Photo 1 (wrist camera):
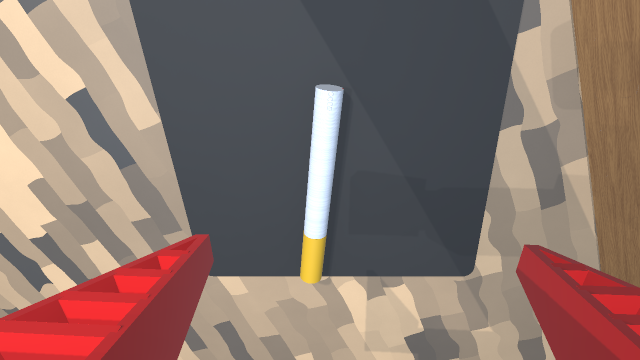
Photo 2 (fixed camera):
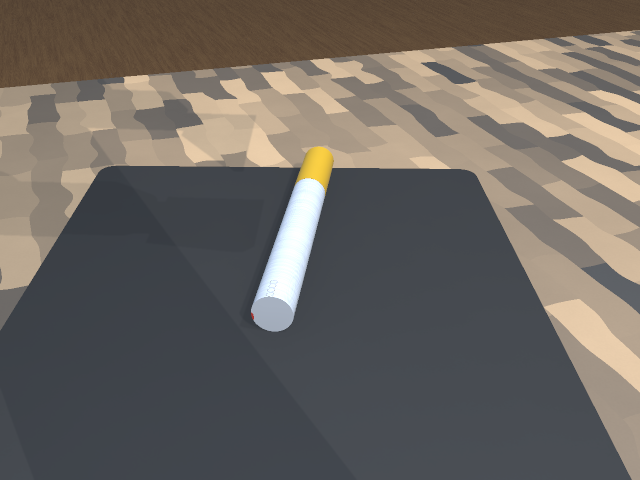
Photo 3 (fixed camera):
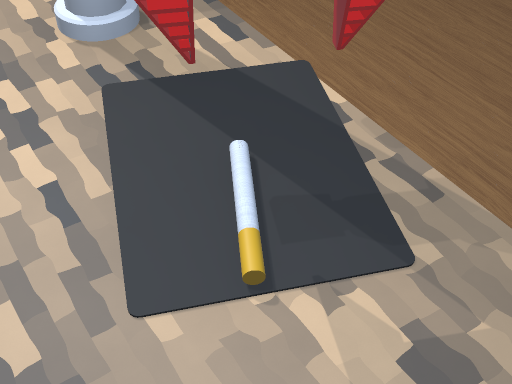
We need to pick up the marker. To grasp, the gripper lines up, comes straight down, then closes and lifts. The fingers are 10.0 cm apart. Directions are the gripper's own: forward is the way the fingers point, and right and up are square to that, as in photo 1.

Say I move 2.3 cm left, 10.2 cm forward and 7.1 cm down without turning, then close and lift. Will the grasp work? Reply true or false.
false

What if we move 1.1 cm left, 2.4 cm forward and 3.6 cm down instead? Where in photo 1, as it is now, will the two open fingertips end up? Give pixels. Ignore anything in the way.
[216, 278] and [447, 287]

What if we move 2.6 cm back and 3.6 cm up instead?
[148, 189] and [620, 200]
